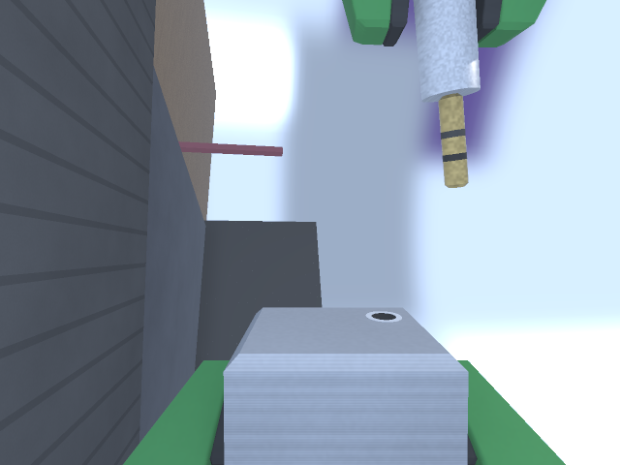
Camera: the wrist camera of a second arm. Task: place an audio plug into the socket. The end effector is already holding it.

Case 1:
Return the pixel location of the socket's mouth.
(383, 316)

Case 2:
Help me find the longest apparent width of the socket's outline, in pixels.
25

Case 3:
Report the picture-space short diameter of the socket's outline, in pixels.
7

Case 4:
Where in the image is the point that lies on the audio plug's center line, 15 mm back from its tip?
(449, 88)

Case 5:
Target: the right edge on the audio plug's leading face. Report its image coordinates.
(465, 186)

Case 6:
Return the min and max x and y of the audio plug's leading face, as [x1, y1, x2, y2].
[448, 185, 465, 188]

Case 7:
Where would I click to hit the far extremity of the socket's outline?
(385, 313)

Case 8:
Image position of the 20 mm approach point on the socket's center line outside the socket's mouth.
(384, 192)

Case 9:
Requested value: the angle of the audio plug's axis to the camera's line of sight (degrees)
85

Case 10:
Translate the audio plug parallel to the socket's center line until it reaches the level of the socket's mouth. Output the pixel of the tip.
(455, 316)

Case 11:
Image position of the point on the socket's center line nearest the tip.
(384, 187)

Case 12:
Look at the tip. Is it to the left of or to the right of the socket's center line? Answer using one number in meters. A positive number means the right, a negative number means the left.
+0.0109

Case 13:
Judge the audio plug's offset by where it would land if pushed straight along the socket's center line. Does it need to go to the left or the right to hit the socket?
left

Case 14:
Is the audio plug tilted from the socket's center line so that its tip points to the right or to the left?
right

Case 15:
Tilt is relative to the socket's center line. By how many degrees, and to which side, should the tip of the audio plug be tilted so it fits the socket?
5° to the left

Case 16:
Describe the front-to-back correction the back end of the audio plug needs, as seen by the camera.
Leaning away from the camera

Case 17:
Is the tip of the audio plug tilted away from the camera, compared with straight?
Yes
